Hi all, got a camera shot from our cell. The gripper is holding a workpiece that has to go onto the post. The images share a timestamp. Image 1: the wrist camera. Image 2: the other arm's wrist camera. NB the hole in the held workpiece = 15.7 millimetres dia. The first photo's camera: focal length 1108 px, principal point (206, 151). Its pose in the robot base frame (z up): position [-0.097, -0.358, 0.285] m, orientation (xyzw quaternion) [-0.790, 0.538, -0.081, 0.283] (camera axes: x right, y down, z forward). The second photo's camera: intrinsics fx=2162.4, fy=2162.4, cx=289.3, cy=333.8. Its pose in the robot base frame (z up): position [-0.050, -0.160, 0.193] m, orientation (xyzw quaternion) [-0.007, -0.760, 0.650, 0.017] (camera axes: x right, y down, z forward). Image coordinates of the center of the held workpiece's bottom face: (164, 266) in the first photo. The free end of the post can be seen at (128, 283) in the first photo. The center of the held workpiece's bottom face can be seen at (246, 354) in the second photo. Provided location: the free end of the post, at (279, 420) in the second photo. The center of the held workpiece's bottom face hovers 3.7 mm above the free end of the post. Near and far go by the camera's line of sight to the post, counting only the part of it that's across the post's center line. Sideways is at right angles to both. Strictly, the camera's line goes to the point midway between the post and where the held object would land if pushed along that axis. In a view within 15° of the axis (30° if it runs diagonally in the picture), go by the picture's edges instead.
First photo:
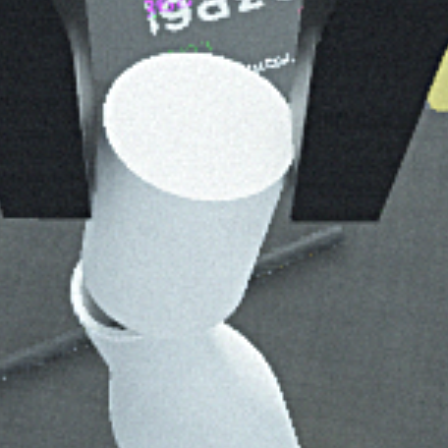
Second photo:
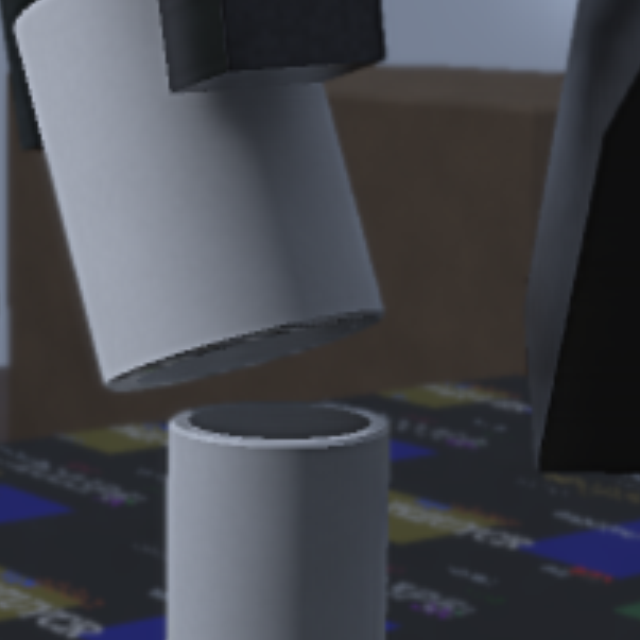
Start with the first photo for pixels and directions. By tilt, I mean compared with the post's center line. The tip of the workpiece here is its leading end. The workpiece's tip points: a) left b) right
a

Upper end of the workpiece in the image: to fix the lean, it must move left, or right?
left

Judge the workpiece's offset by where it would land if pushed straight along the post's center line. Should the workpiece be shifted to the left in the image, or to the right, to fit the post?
It should be shifted to the left.

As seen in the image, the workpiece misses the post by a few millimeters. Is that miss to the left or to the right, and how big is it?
To the right, 4.9 mm

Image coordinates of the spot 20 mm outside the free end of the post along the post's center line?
(85, 203)

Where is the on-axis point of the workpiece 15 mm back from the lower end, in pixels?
(184, 190)

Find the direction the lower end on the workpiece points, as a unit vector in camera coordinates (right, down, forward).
[-0.18, 0.64, 0.75]

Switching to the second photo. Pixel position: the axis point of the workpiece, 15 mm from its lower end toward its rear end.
(192, 150)

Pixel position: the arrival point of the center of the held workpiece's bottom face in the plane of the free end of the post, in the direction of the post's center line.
(245, 406)

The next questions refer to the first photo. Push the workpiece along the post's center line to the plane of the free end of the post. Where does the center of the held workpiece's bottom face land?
(170, 279)

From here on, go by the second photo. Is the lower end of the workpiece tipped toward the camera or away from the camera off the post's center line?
Toward

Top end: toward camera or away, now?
away

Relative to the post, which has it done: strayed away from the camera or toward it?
away

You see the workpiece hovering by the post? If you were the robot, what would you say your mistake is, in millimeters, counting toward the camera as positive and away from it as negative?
-4.8 mm

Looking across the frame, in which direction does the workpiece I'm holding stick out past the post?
To the left.
